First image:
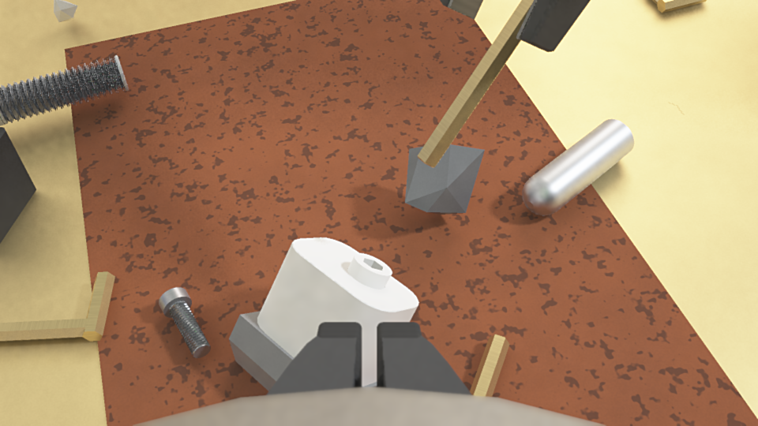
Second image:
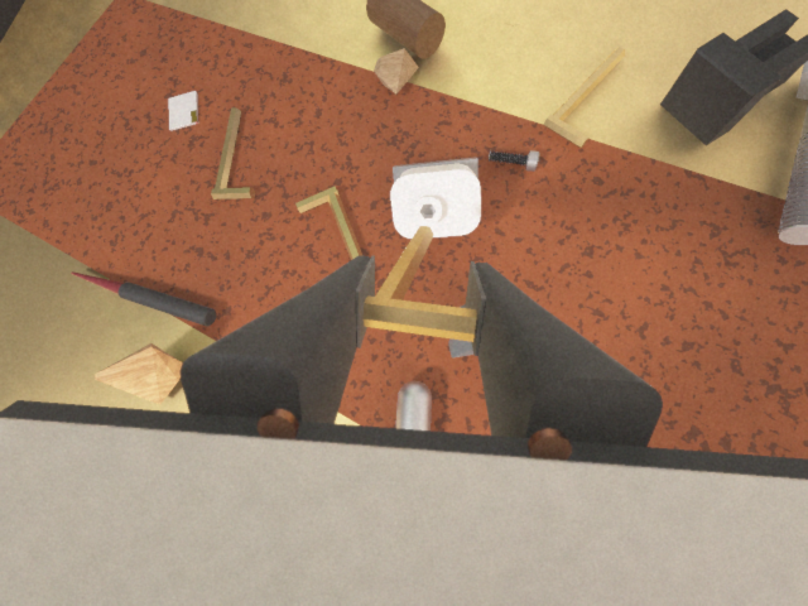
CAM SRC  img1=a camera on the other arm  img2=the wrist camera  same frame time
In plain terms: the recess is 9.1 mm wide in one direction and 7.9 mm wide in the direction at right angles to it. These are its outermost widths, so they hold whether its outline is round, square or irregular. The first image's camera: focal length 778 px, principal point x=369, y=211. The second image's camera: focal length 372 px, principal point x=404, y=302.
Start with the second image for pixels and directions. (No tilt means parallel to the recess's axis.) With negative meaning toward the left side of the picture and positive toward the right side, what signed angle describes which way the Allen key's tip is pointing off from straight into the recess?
+7°
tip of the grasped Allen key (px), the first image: x=426, y=161
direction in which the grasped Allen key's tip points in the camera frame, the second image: [0.21, -0.46, 0.86]
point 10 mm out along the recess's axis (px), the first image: x=384, y=241
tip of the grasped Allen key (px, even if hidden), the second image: x=424, y=233
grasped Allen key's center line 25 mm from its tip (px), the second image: x=414, y=253
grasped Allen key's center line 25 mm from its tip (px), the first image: x=465, y=103

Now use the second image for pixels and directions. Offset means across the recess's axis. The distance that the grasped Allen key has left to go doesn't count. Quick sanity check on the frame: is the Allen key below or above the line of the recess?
Below
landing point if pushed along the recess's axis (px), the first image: x=374, y=264
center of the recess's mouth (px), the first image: x=373, y=264
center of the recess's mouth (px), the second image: x=427, y=211

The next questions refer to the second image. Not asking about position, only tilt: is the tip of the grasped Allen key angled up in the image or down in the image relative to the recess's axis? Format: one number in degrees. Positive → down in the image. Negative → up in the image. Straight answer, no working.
-2

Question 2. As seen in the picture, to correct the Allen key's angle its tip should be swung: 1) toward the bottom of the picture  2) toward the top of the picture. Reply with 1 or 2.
1
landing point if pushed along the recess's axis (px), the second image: x=427, y=213
